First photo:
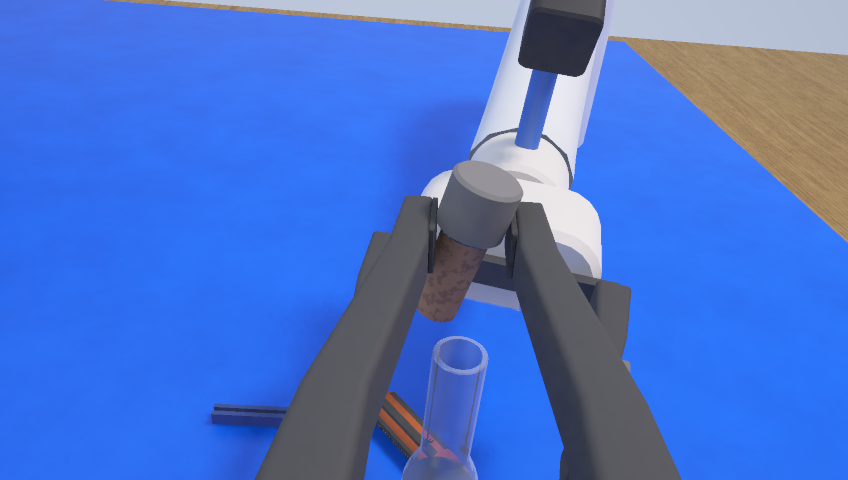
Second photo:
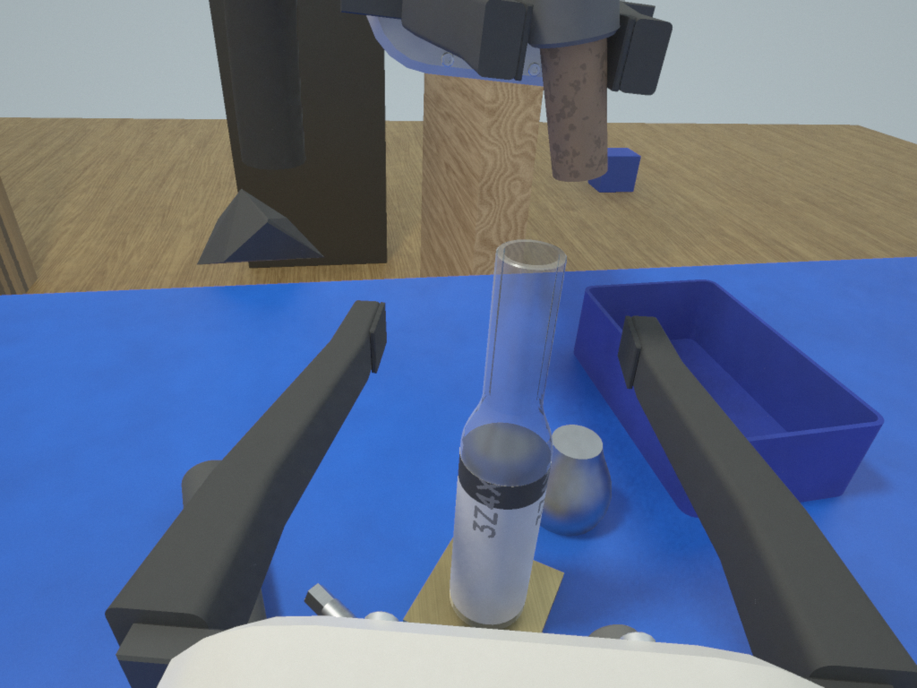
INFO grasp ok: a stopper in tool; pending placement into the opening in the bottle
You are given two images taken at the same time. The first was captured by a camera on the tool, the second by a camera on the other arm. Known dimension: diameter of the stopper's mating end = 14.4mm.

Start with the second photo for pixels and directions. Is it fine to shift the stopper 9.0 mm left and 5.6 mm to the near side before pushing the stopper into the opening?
No. Tilt the stopper's back end 12 degrees right and 3 degrees to the far side, pivoting on its tip. Then make that move, and slide it straight in.
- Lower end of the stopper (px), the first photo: (435, 307)
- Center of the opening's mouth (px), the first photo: (460, 353)
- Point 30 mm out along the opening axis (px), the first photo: (472, 280)
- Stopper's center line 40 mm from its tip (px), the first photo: (480, 199)
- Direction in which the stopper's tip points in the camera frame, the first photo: [-0.30, 0.79, 0.53]
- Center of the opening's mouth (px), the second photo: (531, 253)
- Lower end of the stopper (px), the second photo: (579, 172)
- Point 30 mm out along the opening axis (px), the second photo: (547, 133)
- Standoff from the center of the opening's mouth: 20.4 mm
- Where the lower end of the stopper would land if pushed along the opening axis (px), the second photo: (567, 248)
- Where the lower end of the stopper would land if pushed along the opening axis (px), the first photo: (429, 356)
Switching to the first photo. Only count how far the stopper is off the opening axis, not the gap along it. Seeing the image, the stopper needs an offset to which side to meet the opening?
The right
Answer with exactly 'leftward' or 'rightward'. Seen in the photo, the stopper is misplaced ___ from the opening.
leftward
